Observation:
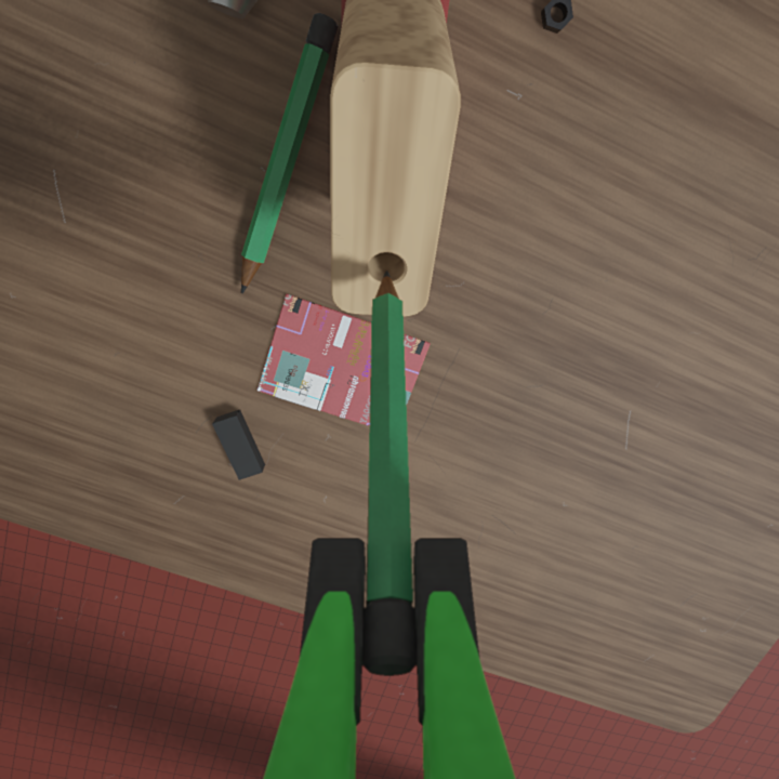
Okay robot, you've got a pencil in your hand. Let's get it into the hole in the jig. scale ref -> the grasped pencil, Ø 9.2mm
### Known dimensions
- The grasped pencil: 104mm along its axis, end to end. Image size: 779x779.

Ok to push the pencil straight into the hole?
Yes. It's lined up and straight, so guide it straight in.
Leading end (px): [386, 272]
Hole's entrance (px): [386, 269]
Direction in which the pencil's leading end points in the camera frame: [-0.01, -0.76, 0.65]
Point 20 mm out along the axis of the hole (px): [386, 316]
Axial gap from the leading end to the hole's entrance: 1.6 mm
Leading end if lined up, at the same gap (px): [386, 272]
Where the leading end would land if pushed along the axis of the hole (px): [386, 268]
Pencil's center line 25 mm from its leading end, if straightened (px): [386, 333]
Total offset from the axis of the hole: 0.2 mm
